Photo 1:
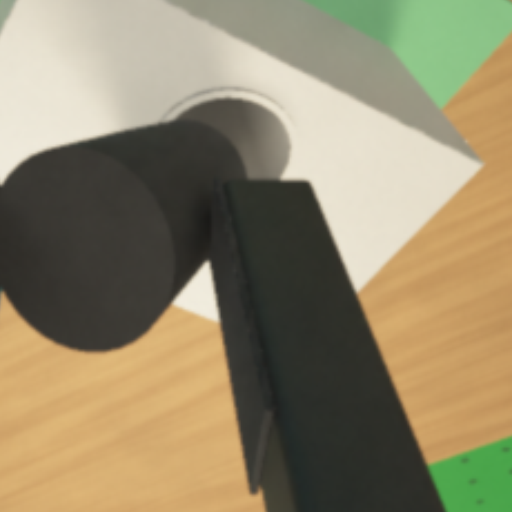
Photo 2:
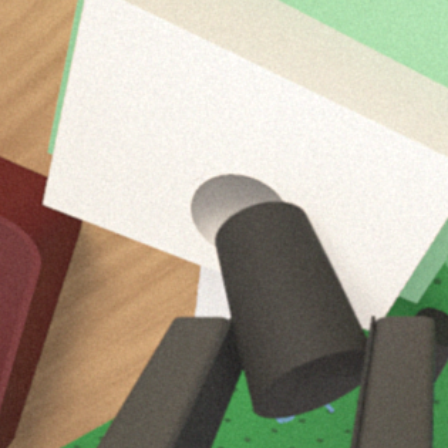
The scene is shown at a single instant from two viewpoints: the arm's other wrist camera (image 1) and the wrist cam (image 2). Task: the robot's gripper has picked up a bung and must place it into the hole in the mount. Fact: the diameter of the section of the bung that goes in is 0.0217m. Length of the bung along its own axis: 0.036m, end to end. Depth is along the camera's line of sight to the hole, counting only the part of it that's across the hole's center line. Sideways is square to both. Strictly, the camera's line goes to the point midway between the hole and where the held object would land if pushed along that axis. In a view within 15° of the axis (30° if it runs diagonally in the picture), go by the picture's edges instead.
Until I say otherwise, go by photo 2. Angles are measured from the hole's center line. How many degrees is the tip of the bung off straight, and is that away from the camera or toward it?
6°, toward the camera
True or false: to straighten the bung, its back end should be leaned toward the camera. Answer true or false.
true
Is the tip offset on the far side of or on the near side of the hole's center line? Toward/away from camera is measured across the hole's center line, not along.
near side
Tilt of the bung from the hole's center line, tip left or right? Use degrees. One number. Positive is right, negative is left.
-34
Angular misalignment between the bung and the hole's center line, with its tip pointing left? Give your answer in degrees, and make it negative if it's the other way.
34
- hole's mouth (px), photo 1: (223, 155)
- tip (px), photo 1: (185, 182)
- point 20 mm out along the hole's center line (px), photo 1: (244, 237)
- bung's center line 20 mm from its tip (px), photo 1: (134, 213)
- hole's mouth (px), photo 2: (240, 217)
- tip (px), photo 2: (263, 232)
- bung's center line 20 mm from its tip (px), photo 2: (291, 310)
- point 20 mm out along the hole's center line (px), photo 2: (209, 272)
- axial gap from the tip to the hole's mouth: 7 mm
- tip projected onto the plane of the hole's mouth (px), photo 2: (271, 216)
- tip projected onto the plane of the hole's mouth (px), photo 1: (181, 157)
